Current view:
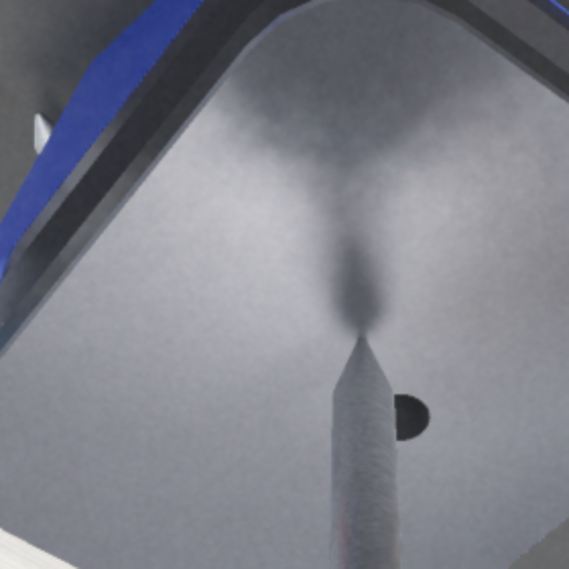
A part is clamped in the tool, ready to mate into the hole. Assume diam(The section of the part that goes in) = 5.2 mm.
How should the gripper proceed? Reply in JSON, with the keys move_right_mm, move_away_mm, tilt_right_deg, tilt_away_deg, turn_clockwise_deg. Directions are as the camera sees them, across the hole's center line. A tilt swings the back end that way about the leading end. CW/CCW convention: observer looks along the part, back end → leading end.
{"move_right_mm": 2.7, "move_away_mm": 9.9, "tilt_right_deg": 2, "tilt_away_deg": 0, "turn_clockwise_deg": 0}
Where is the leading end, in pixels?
x=362, y=339
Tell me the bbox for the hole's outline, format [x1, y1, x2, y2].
[368, 393, 430, 441]
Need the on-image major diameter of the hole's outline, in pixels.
62 px
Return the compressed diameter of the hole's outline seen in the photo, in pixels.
47 px
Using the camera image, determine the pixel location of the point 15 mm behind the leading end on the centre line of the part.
x=364, y=458
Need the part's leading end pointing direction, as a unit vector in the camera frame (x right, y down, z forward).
[0.06, -0.47, 0.88]
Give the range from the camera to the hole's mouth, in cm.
11.8 cm
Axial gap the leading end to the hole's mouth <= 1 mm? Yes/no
Yes
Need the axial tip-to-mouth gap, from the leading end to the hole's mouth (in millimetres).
0.4 mm
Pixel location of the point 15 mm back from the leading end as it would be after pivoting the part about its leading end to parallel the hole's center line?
x=371, y=458
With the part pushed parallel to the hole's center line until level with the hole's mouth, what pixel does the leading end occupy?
x=362, y=336
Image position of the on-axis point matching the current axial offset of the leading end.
x=399, y=420
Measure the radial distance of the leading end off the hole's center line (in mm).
10.3 mm
